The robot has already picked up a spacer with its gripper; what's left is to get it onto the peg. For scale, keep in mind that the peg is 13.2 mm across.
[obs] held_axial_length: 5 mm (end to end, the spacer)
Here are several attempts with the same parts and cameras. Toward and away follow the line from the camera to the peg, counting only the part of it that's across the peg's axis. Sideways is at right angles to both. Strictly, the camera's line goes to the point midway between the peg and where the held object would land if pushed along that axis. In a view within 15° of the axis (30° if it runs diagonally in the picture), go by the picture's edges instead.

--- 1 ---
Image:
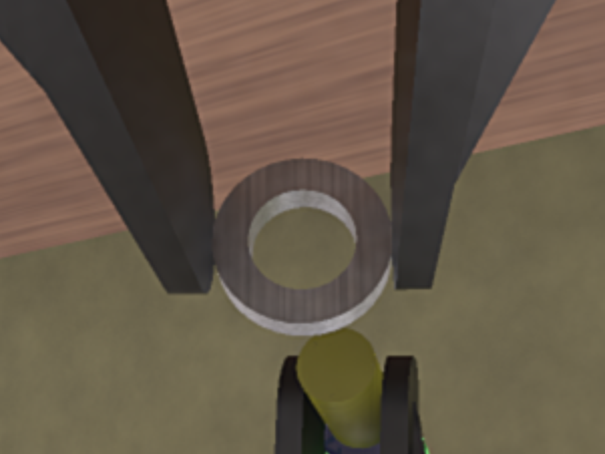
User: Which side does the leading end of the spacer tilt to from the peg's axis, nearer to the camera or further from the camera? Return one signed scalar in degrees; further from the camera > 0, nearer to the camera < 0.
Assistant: 7
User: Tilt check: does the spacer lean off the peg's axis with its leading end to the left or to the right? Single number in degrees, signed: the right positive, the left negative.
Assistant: -7
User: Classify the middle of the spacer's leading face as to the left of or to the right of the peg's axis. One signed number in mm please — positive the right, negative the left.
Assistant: 2.8
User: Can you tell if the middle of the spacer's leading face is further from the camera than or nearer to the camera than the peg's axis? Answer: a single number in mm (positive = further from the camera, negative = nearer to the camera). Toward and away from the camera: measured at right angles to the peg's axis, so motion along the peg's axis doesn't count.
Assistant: 4.1
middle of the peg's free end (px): (336, 364)

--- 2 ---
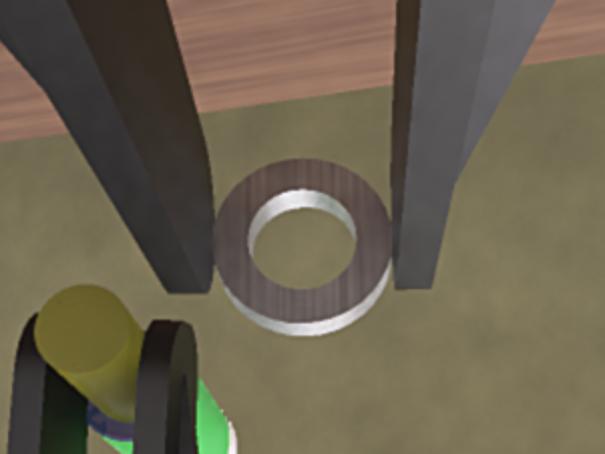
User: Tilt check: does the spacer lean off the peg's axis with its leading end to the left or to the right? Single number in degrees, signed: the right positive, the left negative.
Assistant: -2
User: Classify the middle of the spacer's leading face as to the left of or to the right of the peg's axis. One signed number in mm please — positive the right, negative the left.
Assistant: 31.7
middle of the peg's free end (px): (81, 328)

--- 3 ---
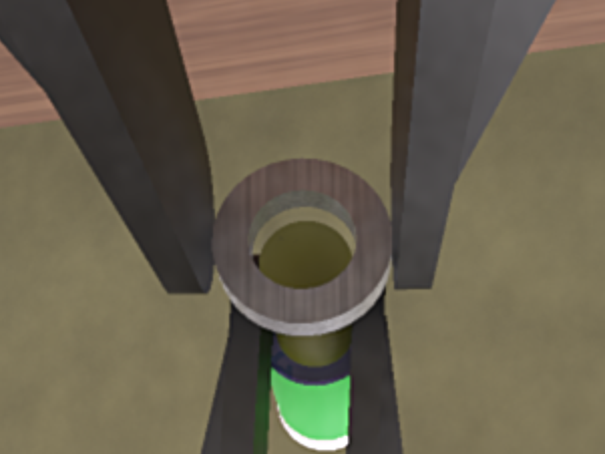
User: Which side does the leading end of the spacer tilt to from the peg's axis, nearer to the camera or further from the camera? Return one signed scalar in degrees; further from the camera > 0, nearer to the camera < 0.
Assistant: 0
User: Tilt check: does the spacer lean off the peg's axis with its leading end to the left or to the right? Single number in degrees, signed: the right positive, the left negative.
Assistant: 0
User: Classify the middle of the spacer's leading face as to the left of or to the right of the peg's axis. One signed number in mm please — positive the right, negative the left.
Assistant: 0.0
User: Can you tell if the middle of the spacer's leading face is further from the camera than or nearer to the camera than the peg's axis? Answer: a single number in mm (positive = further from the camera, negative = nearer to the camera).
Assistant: 0.0
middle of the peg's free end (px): (305, 263)

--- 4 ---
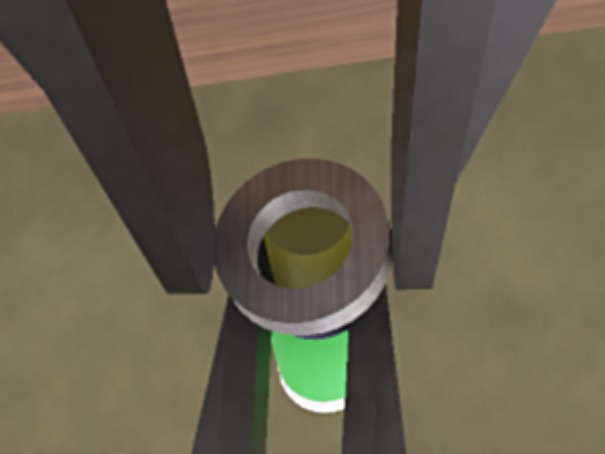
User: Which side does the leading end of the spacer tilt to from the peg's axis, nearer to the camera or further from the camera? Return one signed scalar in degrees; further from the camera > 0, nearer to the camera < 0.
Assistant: -2
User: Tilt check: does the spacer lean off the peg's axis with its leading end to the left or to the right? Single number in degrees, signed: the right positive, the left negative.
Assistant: 9
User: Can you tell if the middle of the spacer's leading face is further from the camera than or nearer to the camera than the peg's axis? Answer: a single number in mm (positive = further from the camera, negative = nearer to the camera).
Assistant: -8.8
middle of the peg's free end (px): (305, 213)

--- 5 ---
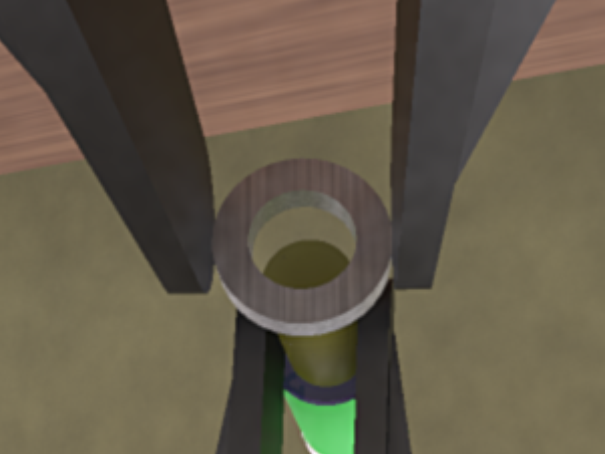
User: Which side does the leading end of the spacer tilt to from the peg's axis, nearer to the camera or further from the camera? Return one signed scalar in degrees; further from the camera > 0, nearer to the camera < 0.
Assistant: 3
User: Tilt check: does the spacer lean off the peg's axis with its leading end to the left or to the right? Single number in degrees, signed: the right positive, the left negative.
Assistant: -3
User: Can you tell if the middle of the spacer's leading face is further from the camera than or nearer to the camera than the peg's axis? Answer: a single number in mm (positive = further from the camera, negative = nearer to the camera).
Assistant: 2.6
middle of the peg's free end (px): (307, 282)

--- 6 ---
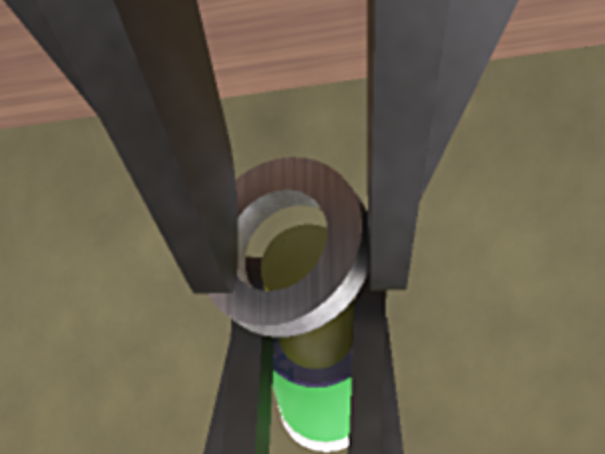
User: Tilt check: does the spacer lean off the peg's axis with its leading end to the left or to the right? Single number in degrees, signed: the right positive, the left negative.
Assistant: 20
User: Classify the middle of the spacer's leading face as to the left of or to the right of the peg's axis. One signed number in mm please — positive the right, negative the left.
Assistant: -1.9
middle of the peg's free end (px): (307, 266)

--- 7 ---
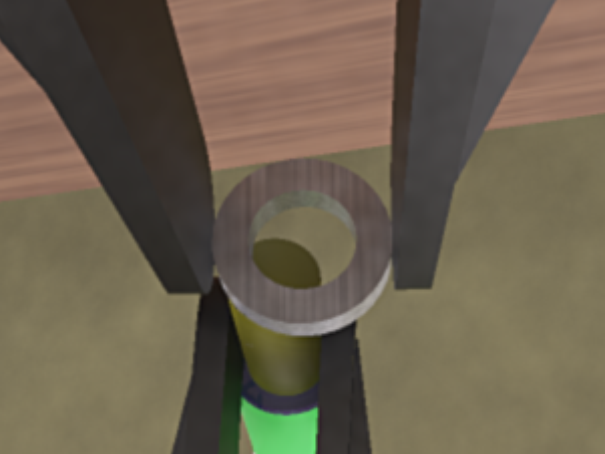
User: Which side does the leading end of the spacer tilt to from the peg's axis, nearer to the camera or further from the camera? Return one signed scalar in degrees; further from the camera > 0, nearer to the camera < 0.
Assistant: 5
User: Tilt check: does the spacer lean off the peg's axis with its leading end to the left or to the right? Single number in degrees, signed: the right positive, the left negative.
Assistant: 1
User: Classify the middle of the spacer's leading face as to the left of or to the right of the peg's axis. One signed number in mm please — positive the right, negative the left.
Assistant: 4.8
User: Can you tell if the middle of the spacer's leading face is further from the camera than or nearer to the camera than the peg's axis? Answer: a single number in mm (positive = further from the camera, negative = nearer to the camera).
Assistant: 2.6
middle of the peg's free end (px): (273, 280)

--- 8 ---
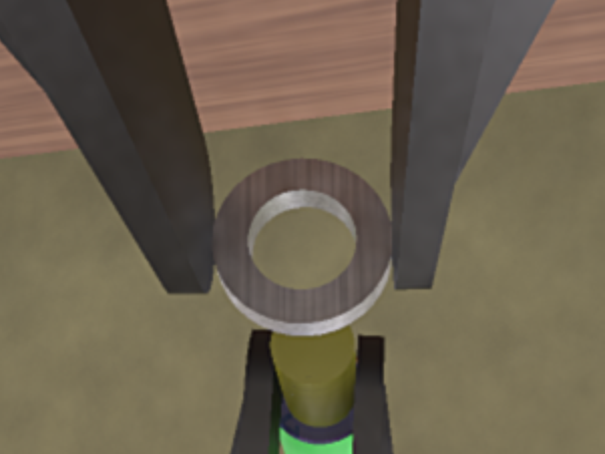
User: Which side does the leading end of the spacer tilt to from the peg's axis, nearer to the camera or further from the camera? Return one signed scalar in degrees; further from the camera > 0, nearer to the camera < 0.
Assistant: 0
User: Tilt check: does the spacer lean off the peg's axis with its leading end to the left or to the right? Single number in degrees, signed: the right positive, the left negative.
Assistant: 0
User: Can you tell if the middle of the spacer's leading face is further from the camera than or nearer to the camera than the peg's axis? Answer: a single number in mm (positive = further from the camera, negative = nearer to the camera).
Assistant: 5.6
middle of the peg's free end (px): (312, 344)
